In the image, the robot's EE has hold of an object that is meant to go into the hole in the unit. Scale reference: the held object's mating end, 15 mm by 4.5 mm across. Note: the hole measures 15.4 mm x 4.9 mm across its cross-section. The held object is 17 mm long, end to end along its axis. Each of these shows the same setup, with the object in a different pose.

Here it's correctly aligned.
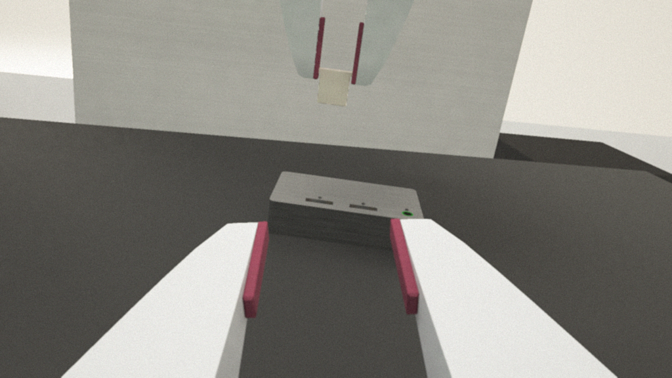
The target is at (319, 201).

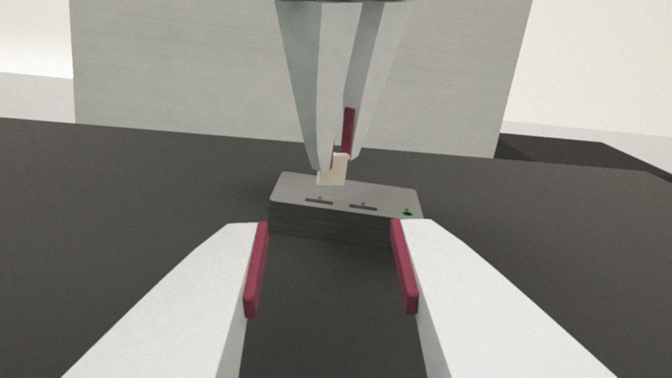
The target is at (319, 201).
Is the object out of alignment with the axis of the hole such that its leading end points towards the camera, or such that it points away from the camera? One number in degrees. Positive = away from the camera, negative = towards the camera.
0.0
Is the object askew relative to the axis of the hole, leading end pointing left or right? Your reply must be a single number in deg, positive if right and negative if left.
0.0
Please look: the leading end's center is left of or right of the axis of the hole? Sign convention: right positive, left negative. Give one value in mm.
+4.7

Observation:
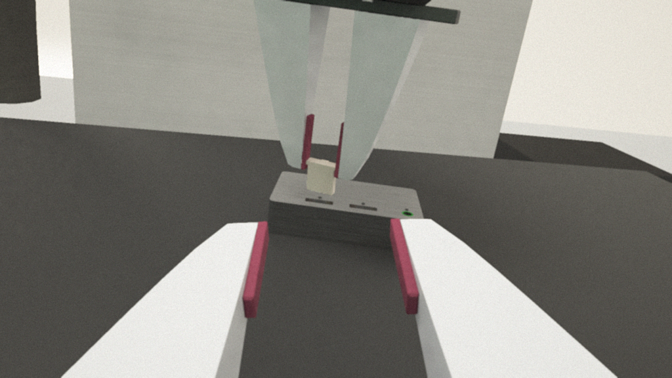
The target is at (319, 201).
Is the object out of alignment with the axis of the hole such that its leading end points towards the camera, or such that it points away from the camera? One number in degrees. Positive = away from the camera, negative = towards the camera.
+7.3
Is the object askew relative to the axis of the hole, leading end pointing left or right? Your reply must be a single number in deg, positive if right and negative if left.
+2.8
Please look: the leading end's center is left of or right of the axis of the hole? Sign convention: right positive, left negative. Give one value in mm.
0.0

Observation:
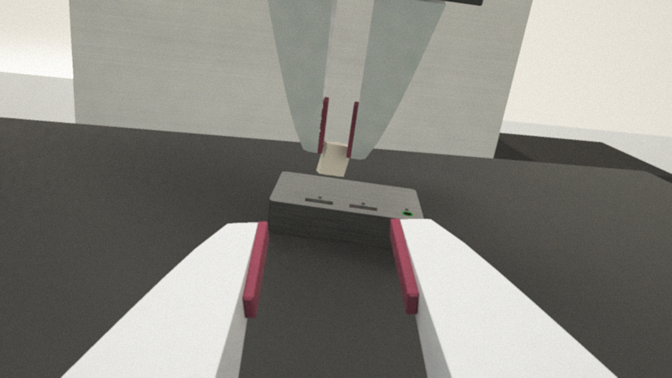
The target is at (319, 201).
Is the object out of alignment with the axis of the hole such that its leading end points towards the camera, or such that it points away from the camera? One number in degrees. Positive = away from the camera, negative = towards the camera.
-2.6
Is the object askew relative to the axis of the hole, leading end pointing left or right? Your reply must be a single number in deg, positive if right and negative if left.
-9.2
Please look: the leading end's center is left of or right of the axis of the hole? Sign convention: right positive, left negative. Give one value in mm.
+3.8

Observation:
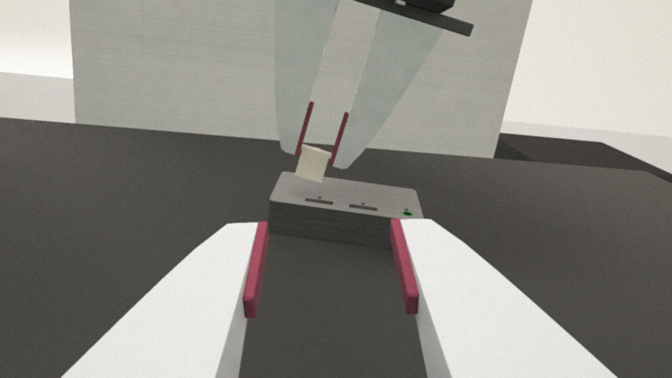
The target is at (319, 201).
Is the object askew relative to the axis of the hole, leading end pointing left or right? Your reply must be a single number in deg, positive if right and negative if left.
-9.7
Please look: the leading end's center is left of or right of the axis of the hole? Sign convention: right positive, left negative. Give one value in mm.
-7.5

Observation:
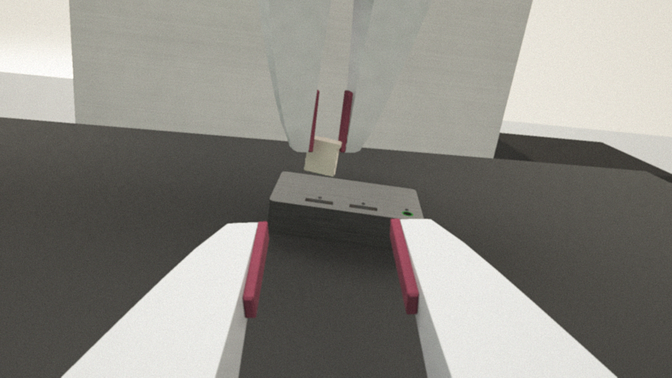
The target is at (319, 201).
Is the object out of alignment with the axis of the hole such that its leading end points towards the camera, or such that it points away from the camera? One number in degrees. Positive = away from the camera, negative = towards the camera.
+3.7
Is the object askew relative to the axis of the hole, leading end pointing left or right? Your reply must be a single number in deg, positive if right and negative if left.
-1.8
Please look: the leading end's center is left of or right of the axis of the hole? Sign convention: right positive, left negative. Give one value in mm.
-1.7

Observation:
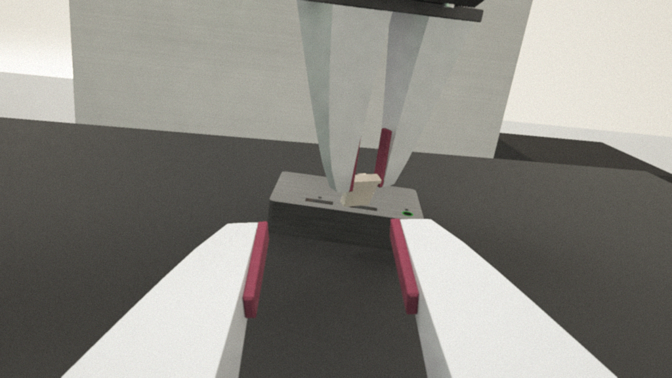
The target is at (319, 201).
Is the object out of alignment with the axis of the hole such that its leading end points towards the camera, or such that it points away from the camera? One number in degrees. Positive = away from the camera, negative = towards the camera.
+18.1
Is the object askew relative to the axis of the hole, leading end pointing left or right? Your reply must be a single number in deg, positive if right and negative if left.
-10.2
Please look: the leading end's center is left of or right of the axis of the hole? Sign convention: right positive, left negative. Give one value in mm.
+18.5

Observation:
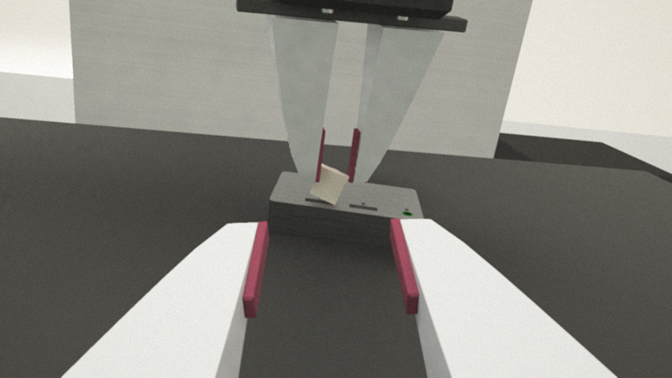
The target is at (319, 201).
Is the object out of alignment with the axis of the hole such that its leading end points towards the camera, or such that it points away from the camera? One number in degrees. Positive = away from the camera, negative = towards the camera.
+0.1
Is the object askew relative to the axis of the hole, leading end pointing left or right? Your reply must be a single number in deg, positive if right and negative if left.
-15.4
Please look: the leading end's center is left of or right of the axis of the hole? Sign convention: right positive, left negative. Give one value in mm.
+1.8
